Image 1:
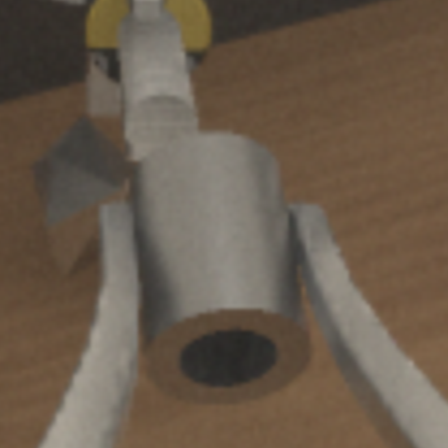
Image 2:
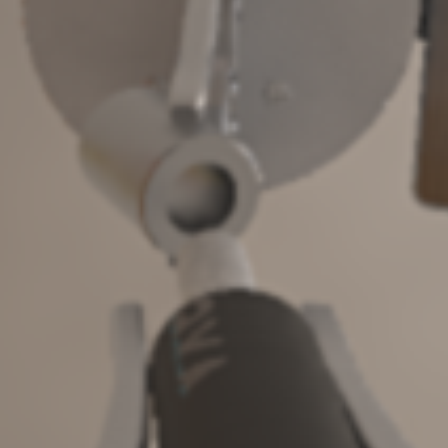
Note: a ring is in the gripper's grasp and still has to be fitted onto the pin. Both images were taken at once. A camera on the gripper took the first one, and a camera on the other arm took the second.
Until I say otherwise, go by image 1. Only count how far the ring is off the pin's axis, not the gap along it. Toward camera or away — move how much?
0.8 mm toward the camera.
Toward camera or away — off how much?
0.8 mm away from the camera.
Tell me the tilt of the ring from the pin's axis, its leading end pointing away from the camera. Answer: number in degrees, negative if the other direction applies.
-20
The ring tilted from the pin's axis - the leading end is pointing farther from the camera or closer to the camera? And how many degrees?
closer, 20 degrees
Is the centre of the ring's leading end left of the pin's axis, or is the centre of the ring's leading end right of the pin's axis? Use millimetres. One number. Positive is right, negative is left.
3.4
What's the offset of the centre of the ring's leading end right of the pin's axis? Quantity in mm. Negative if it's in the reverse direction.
3.4
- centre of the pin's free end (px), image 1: [161, 127]
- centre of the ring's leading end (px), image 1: [204, 182]
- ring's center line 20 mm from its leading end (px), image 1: [227, 352]
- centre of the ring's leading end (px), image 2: [202, 199]
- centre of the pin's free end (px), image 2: [211, 264]
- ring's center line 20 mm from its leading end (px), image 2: [136, 147]
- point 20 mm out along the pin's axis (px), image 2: [197, 204]
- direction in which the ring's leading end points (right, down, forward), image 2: [0.34, 0.35, -0.87]
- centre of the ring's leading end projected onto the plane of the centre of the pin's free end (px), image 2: [210, 234]
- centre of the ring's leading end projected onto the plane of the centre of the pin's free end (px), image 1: [194, 128]
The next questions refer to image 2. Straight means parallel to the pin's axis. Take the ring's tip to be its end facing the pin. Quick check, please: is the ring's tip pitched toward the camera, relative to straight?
No
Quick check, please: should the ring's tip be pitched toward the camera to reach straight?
Yes
